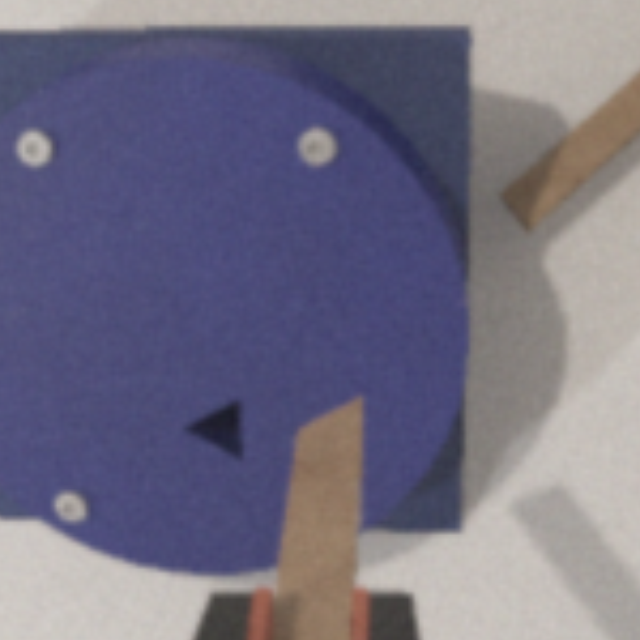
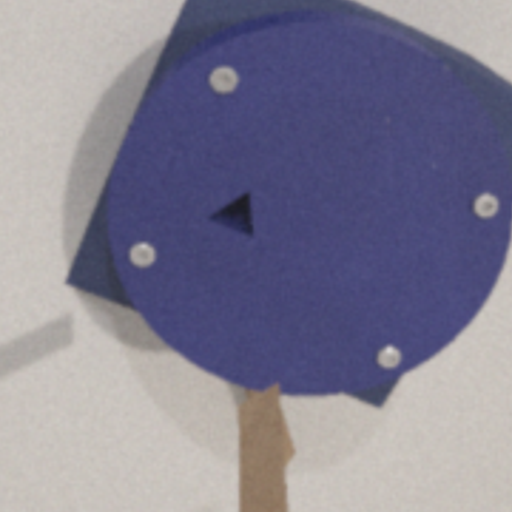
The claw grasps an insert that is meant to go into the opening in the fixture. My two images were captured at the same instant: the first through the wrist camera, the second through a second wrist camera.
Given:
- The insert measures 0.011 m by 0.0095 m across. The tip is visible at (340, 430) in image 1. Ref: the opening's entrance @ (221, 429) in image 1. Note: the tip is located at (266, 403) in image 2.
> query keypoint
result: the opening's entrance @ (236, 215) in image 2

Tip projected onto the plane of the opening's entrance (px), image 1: (353, 335)
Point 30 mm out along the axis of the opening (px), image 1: (195, 513)
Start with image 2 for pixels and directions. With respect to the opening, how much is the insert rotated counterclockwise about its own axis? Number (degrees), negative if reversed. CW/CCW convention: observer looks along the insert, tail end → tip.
0
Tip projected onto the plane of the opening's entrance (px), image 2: (263, 323)
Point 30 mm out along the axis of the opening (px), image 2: (235, 269)
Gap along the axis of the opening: 36.4 mm
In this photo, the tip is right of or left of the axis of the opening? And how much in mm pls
Right, 6.3 mm
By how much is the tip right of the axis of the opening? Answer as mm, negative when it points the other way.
6.3
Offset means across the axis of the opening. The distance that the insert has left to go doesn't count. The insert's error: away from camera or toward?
Away from the camera.
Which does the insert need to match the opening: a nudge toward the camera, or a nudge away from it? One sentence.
It needs a nudge toward the camera.
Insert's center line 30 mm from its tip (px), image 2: (271, 494)
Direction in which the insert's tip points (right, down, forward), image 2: [0.00, -0.64, 0.77]
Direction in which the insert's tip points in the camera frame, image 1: [0.00, -0.33, 0.94]
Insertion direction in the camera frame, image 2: [0.01, -0.61, 0.80]
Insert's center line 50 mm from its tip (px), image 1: (326, 613)
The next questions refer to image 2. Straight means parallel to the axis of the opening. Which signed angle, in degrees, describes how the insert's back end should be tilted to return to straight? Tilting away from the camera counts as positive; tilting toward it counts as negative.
-2°
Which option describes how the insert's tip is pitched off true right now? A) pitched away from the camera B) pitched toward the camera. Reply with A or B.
B
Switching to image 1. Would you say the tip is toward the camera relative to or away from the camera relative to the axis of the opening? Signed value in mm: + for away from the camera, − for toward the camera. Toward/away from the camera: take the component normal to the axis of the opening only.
-24.2
